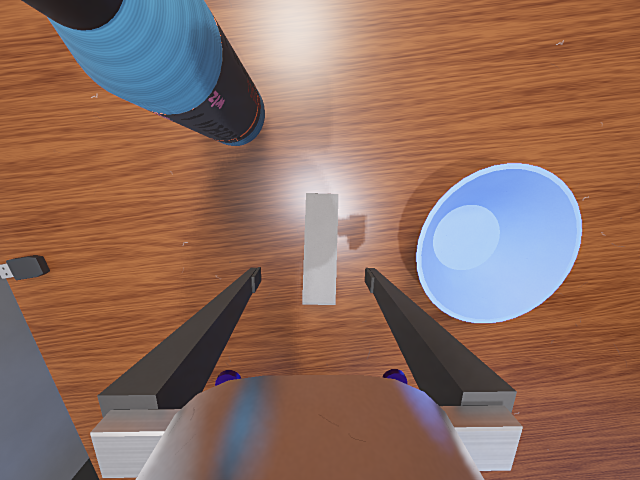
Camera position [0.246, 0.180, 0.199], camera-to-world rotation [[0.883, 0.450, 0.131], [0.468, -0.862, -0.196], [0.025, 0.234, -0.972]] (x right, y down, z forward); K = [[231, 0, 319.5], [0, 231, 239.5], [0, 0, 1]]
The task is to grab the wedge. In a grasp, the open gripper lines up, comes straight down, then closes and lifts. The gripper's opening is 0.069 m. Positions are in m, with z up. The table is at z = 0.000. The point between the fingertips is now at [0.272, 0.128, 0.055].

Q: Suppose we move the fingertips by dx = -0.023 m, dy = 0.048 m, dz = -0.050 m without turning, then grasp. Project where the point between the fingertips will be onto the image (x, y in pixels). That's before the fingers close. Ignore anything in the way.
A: [315, 191]

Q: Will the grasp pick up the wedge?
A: No

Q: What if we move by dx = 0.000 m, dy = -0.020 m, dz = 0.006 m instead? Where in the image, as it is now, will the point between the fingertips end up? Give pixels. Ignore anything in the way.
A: [299, 303]

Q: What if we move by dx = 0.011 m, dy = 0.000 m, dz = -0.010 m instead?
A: [326, 275]
